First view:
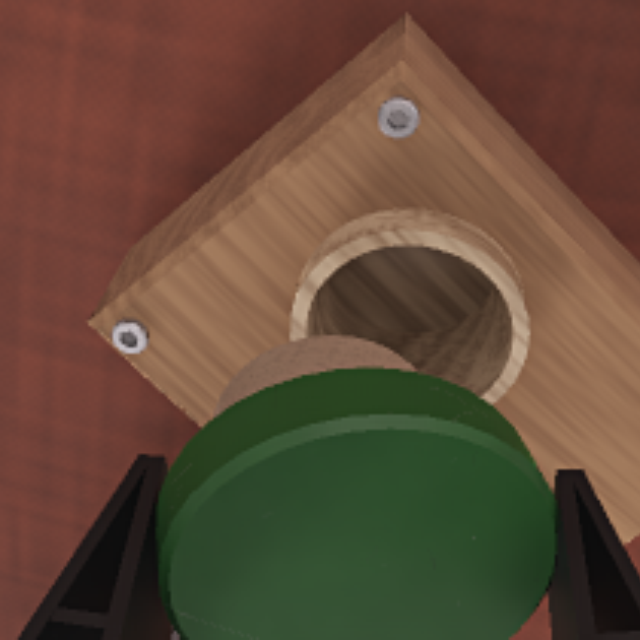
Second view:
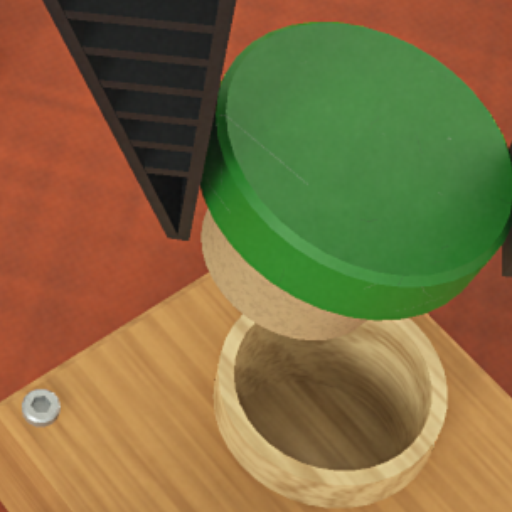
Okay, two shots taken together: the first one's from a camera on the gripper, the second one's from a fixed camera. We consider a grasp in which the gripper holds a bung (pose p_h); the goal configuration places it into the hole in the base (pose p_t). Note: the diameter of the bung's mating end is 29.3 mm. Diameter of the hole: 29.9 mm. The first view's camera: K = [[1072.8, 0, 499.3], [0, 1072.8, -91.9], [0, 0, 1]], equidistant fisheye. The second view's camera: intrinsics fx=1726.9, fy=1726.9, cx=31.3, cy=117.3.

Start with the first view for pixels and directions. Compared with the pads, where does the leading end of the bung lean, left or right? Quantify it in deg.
13° left

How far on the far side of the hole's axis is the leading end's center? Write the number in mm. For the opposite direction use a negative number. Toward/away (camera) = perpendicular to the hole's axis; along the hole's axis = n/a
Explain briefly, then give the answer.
The first view: leading end at (324, 429), hole at (409, 336)
The second view: leading end at (292, 254), hole at (332, 380)
Let g be the gap along the axis, d the offset away from the first view's camera, and s the offset to the right in the first view
s ≈ -10.0 mm
In the first view it looks 12.0 mm out along the axis: 0.51 g + 0.86 d + 0.05 s = 12.0
In the second view it looks 14.9 mm out along the axis: 0.52 g - 0.84 d + 0.13 s = 14.9
Solving: g = 27.9 mm, d = -2.0 mm
So: -2.0

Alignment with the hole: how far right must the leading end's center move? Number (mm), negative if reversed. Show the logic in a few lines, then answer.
Leading end at (324, 429), hole at (409, 336)
Gap along the axis ≈ 27.9 mm
Pushed straight in, it lands at (340, 317)
Its miss has a component of 70.2 px left
Scale that way ≈ 7.0 px/mm
Offset = 70.2 / 7.0 = 10.0 mm
So: 10.0

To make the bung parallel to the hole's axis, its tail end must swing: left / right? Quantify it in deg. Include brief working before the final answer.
Leading end at (324, 429)
20 mm back along its center line: (354, 534)
If it were straight, that would be at (309, 535)
The difference has a component of 44.5 px right
At about 9.65 px/mm, that's 44.5 / 9.65 = 4.6 mm
Its tail end leans asin(4.6 / 20) = 13° that way, so its leading end points left
So: 13° left
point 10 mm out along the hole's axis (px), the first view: (408, 373)
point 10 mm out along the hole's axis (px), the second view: (343, 346)
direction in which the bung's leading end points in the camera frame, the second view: [-0.24, 0.58, 0.78]
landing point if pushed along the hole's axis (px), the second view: (268, 356)
